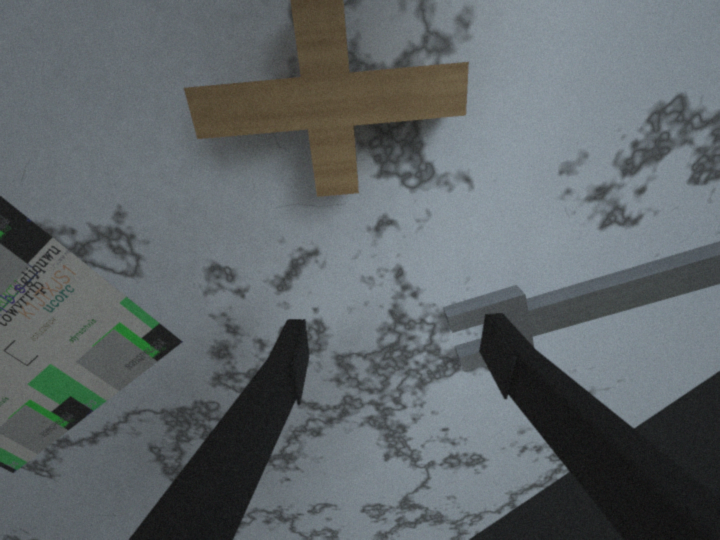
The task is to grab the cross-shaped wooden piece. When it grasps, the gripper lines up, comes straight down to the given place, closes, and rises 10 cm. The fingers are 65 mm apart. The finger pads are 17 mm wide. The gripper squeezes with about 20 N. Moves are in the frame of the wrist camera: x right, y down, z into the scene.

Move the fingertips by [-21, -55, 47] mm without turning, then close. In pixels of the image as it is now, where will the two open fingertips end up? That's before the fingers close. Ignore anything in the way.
[281, 213] and [407, 209]

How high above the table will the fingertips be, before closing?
11 mm

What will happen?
The fingers miss it, and close on air.

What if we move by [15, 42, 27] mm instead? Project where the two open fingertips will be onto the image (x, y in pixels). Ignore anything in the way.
[350, 418] and [493, 414]

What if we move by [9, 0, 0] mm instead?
[331, 338] and [505, 333]
